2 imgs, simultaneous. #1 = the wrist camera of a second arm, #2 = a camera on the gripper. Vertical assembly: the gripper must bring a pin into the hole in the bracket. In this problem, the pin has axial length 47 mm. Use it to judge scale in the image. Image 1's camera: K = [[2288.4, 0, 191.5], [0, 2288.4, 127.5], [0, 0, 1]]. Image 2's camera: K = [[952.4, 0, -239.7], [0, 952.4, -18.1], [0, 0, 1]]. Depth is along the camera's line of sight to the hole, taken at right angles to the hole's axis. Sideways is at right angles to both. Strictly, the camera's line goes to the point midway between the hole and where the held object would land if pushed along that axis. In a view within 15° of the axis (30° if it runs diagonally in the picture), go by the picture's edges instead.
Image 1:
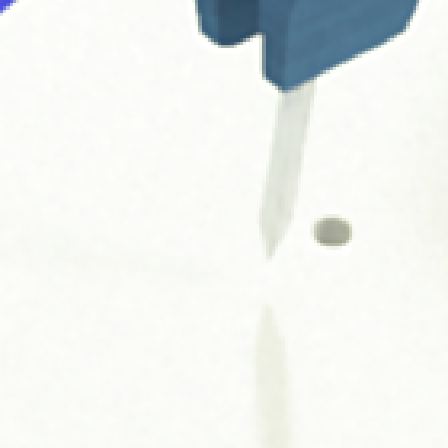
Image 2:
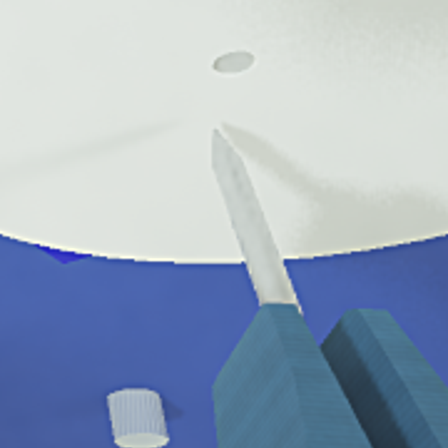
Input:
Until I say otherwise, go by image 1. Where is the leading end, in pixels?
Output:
[268, 260]
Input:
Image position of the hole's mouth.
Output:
[332, 231]
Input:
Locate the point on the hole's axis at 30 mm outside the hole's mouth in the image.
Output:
[350, 23]
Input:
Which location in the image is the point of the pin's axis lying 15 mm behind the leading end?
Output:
[287, 149]
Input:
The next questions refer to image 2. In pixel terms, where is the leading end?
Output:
[214, 129]
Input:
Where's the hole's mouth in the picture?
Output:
[234, 64]
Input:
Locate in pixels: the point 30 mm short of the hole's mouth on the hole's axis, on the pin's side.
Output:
[314, 301]
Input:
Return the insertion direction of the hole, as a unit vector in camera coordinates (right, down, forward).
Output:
[0.06, -0.74, 0.66]
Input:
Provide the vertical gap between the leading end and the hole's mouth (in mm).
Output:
2.8
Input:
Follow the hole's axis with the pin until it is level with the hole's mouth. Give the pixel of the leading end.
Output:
[209, 111]
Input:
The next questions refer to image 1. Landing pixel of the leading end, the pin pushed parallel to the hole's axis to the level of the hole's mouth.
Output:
[267, 278]
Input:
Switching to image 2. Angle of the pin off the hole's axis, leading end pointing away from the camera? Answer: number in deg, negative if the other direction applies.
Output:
7
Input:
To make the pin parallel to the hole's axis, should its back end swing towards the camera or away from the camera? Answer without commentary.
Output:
Away
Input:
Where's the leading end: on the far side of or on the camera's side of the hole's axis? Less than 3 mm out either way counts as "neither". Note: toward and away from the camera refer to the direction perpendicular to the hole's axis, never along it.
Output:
Far side
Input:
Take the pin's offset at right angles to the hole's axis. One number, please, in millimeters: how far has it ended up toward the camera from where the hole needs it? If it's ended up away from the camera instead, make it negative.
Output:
-9.1 mm
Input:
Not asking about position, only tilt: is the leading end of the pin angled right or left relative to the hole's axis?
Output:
Left
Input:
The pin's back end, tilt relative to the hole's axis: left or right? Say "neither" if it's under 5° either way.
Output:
neither
